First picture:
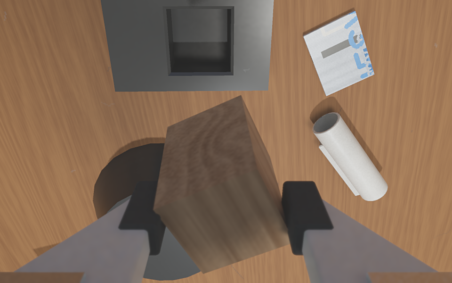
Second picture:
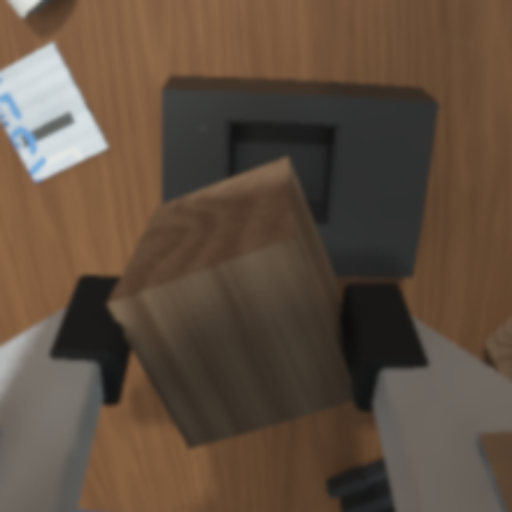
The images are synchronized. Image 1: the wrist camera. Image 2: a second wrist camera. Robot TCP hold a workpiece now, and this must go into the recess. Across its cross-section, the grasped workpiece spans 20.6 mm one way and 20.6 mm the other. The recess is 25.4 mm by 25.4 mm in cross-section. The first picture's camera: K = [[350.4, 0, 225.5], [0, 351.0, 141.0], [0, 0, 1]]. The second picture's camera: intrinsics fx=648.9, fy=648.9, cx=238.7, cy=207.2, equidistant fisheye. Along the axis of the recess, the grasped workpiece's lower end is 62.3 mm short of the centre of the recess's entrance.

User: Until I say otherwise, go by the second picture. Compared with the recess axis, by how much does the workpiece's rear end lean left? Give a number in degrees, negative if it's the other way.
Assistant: 1.5
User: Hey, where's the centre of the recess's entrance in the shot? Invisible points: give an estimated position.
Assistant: (280, 176)
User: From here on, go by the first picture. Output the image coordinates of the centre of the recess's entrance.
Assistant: (199, 42)
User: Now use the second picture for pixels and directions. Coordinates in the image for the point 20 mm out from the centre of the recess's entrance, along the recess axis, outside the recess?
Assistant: (283, 208)
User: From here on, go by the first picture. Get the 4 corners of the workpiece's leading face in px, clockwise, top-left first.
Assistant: (167, 126), (241, 94), (269, 156), (203, 183)
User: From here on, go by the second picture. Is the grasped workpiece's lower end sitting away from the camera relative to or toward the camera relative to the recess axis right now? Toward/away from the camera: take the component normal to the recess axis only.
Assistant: Toward
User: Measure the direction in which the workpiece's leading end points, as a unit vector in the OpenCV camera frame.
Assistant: [0.05, -0.33, 0.94]
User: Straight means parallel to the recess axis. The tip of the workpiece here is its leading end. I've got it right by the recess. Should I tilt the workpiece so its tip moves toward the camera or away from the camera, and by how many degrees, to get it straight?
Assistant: Tip toward the camera, 3.7°
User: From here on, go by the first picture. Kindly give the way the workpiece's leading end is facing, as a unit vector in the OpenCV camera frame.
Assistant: [-0.06, -0.53, 0.85]
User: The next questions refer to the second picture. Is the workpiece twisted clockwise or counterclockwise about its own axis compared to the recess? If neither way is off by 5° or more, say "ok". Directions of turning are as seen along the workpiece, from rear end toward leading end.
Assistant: Counterclockwise
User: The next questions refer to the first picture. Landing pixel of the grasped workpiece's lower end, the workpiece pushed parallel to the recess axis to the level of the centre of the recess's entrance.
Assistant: (218, 71)
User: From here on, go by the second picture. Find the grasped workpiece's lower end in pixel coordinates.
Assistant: (248, 243)
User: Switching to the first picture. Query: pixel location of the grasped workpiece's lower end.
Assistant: (220, 142)
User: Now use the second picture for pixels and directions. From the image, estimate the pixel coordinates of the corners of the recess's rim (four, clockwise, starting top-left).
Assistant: (229, 124), (336, 129), (327, 226), (227, 222)
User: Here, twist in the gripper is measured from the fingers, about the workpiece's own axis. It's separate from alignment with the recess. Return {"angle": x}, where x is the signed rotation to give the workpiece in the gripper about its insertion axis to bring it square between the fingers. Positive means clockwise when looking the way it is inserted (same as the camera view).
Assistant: {"angle": 24.3}
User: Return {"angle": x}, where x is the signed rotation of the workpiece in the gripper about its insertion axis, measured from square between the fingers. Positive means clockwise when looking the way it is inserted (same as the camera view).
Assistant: {"angle": -24.3}
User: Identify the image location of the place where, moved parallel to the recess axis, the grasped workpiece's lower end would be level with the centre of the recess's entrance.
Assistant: (251, 128)
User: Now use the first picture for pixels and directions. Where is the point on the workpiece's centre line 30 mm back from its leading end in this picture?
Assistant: (227, 224)
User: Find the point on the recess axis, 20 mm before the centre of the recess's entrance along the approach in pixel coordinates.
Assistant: (197, 55)
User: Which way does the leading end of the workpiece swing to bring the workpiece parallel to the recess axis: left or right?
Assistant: Right
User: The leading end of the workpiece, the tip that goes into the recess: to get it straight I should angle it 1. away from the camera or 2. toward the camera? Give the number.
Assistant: 1
